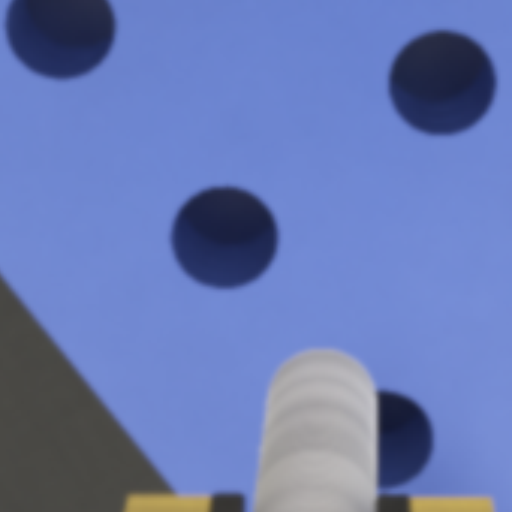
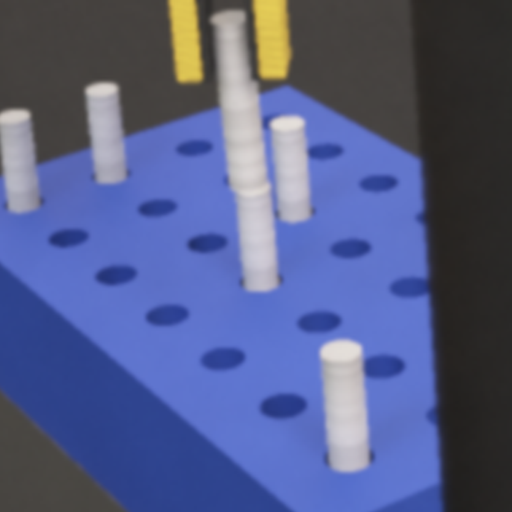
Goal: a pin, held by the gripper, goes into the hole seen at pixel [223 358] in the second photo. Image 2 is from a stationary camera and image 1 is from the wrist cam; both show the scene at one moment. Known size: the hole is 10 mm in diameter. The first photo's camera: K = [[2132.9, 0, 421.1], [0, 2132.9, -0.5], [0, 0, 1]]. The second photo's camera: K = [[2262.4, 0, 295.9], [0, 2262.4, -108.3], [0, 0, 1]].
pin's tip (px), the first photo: (321, 400)
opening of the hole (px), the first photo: (224, 237)
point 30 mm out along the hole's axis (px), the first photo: (207, 351)
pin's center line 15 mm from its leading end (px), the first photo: (316, 483)
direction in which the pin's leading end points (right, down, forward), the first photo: [-0.02, -0.19, 0.98]
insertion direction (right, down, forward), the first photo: [-0.05, -0.19, 0.98]
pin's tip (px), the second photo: (248, 184)
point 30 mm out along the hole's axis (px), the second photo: (211, 234)
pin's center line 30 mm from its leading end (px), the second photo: (233, 53)
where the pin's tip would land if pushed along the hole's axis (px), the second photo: (264, 356)
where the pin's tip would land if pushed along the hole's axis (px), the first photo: (321, 234)
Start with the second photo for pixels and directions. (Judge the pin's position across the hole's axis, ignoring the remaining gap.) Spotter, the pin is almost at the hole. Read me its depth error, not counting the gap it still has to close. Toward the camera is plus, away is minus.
+1.0 mm
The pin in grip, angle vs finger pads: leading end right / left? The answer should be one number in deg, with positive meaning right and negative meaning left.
1
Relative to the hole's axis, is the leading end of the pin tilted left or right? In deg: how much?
right, 1 deg
